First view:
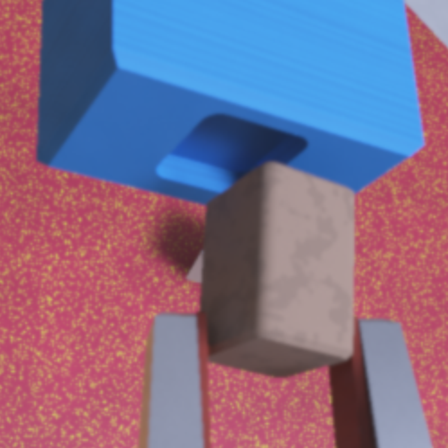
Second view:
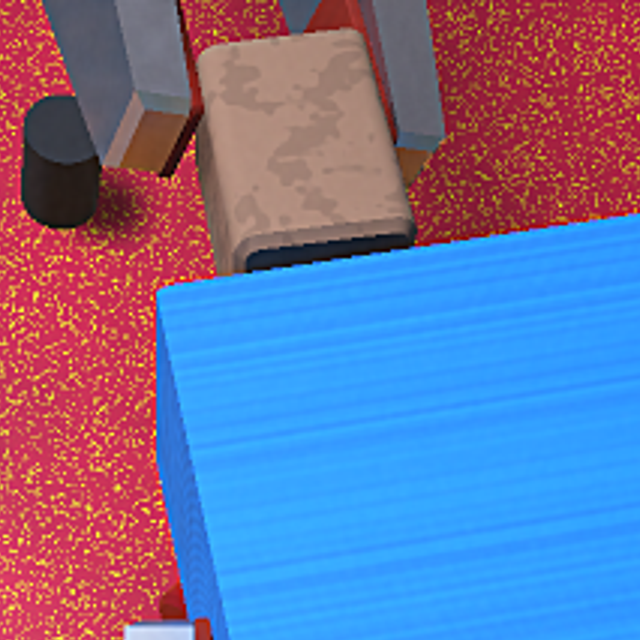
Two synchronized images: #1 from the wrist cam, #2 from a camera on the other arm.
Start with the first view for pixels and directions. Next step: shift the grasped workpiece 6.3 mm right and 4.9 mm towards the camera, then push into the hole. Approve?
No. That move goes the wrong way. Swing the grasped workpiece's tail end 5.6° right and 2.8° towards the camera, pivoting on its leading end. Shift the grasped workpiece 6.3 mm left and 4.9 mm towards the camera. Then slide it straight in.
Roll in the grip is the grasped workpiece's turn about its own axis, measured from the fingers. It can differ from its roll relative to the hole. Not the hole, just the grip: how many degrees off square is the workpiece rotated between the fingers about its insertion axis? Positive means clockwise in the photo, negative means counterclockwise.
21.8°
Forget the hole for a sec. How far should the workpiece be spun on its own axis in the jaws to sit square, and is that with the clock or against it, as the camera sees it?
21.8 degrees against the clock
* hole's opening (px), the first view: (230, 158)
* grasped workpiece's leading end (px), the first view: (278, 195)
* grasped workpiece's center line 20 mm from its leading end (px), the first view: (273, 327)
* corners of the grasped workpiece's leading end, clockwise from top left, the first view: (208, 200), (268, 159), (352, 189), (286, 225)
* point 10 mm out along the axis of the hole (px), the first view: (233, 220)
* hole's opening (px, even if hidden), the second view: (419, 322)
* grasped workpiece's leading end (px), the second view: (321, 299)
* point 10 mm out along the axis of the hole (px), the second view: (393, 230)
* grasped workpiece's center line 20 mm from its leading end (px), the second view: (284, 137)
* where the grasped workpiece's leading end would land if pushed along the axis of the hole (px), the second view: (331, 336)
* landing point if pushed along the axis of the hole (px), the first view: (276, 171)
